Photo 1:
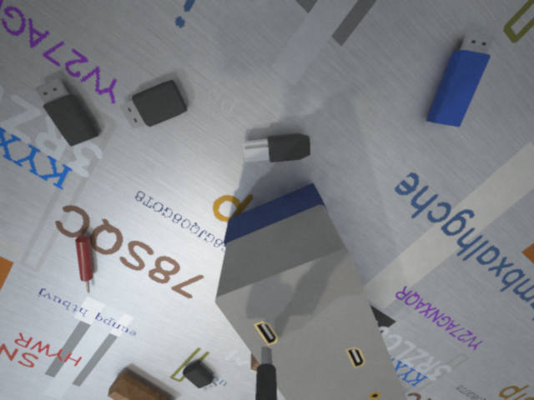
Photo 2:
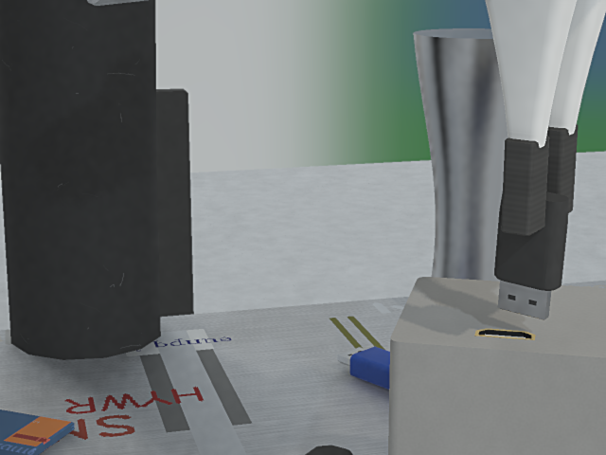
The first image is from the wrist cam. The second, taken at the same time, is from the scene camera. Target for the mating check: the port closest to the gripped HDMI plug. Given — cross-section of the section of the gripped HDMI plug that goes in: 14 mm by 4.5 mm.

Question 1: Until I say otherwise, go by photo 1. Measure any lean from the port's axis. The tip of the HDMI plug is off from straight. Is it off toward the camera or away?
toward
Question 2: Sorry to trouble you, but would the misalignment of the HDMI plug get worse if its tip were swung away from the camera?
No
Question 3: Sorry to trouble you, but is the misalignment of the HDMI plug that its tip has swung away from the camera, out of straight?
No
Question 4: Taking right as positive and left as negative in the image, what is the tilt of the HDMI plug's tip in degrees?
2.2°
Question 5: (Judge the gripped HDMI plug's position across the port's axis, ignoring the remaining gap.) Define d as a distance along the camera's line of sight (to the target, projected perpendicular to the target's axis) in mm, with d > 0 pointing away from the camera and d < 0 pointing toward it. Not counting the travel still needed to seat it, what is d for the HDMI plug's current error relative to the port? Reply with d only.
5.6
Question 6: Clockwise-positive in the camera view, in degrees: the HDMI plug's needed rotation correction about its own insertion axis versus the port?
-21.7°
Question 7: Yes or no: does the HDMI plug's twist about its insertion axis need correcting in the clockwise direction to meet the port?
No
